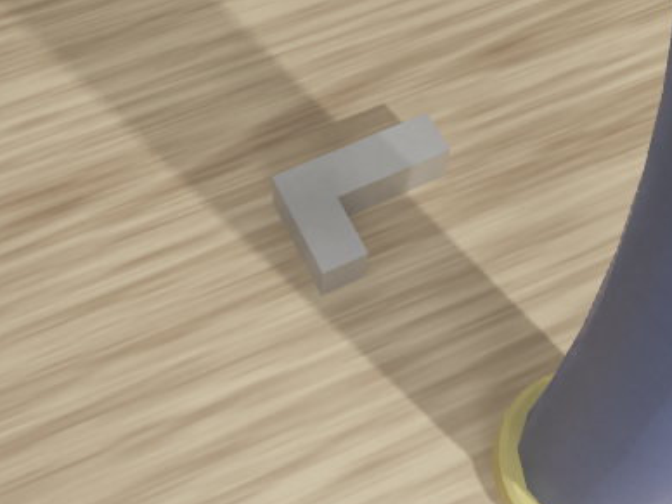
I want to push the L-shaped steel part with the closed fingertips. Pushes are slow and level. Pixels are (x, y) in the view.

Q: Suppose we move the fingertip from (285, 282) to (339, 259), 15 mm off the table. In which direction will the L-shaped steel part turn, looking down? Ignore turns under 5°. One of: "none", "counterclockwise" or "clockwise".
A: counterclockwise
